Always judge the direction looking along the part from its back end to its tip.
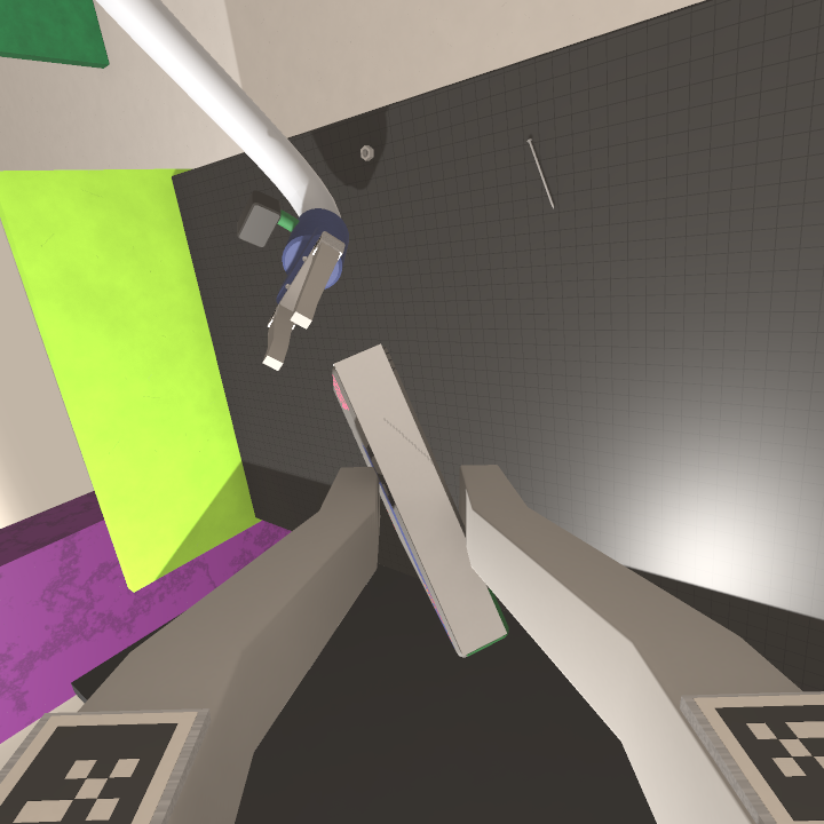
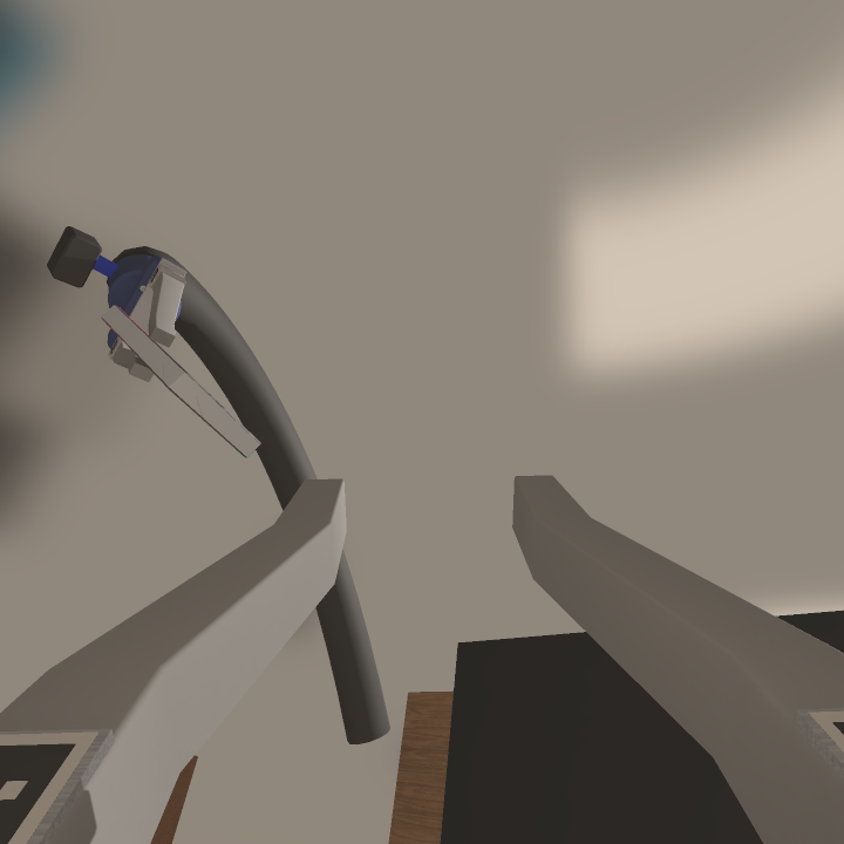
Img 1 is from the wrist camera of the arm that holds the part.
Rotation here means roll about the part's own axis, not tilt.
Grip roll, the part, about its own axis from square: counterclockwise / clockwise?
counterclockwise
